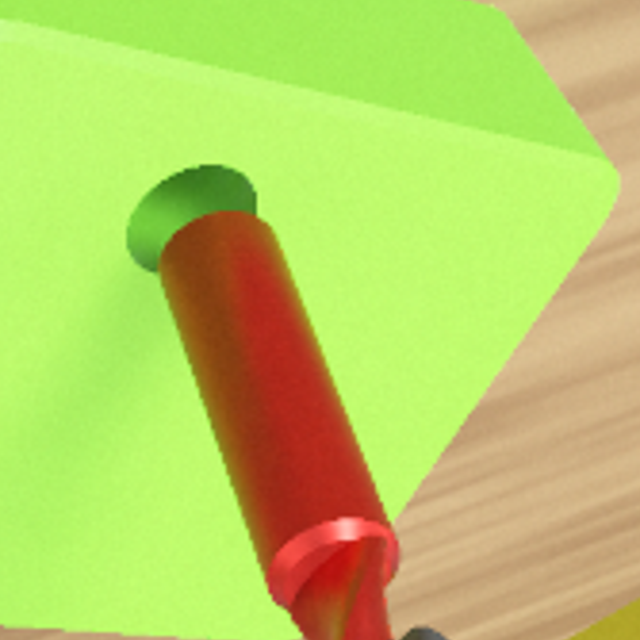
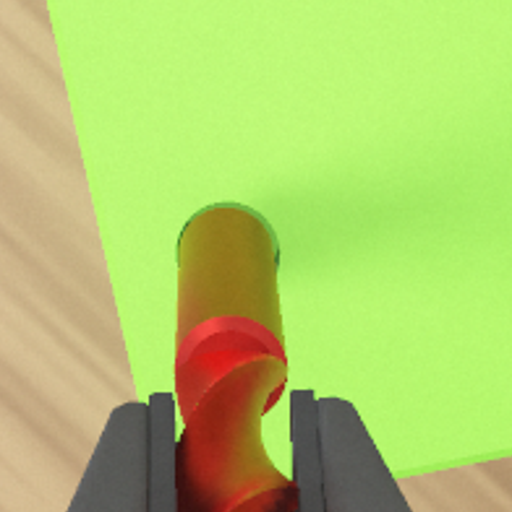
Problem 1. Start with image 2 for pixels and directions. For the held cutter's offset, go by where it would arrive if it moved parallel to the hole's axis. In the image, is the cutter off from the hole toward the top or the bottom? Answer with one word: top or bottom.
top

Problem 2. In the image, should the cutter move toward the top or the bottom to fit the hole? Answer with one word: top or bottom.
bottom

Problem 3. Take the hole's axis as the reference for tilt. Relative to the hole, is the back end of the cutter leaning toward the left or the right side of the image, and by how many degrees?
Toward the right side, 3 degrees

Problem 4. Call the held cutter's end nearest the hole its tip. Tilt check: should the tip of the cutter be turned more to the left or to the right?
right

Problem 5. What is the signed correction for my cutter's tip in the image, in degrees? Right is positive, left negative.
3°

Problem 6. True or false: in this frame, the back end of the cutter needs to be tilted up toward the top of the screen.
True

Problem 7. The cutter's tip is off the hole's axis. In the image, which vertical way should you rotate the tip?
Down
